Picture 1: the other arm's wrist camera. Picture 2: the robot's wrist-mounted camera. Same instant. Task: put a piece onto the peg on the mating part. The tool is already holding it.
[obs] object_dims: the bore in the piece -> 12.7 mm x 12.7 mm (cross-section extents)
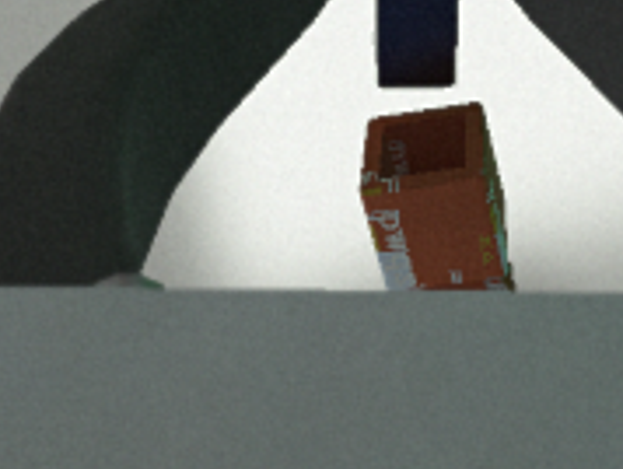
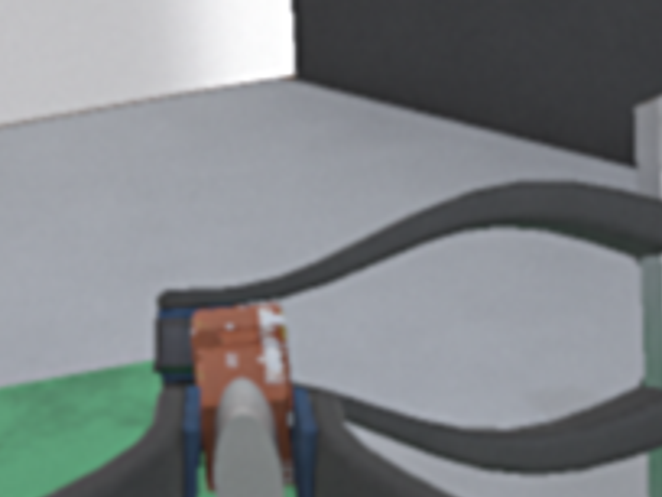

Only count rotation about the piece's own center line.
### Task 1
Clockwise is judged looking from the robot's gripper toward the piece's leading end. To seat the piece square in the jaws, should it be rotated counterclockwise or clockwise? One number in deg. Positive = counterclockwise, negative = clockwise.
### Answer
-6
